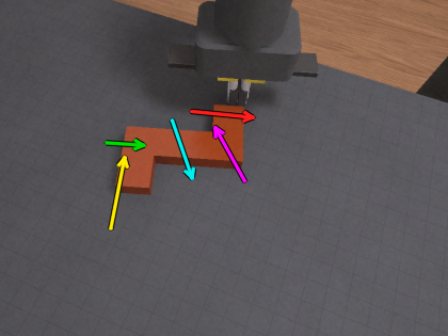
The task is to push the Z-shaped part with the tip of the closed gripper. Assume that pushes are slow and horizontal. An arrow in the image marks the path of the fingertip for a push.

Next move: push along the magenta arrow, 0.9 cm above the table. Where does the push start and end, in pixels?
From (244, 181) to (215, 127)

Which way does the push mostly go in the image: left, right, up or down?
up

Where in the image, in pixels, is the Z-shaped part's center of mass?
(183, 147)

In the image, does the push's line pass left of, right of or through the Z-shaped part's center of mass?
Right of it

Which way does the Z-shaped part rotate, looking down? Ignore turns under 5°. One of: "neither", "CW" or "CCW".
CCW
